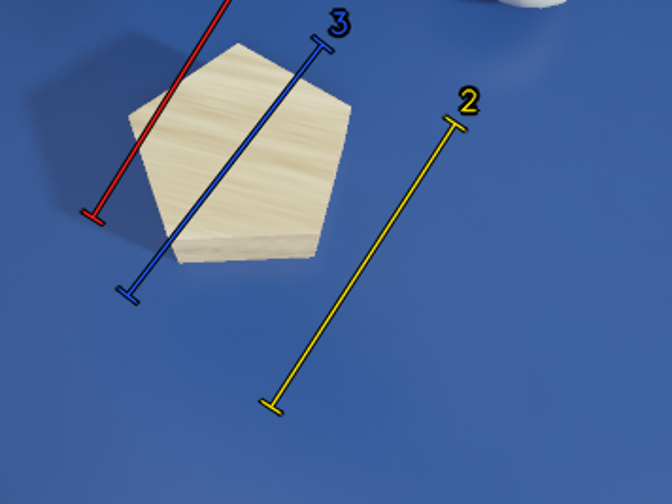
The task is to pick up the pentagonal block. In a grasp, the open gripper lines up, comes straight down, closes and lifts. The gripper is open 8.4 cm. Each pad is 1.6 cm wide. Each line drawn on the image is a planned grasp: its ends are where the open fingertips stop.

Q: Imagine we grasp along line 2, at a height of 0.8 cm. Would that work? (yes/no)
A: no
